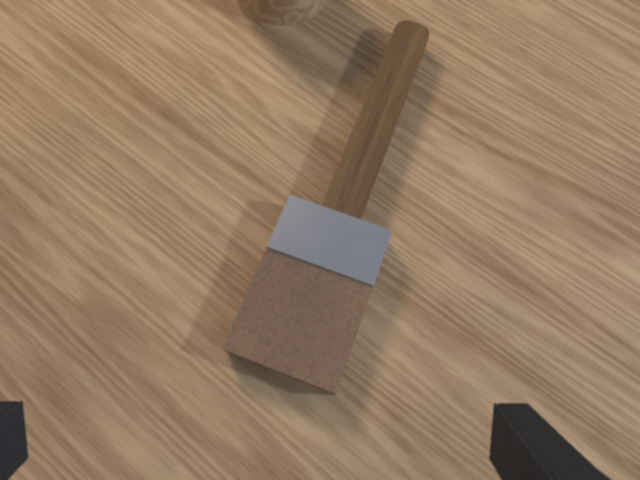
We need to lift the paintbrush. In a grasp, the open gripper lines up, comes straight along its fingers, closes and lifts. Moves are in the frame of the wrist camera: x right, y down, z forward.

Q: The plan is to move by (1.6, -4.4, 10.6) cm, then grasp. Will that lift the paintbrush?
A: Yes
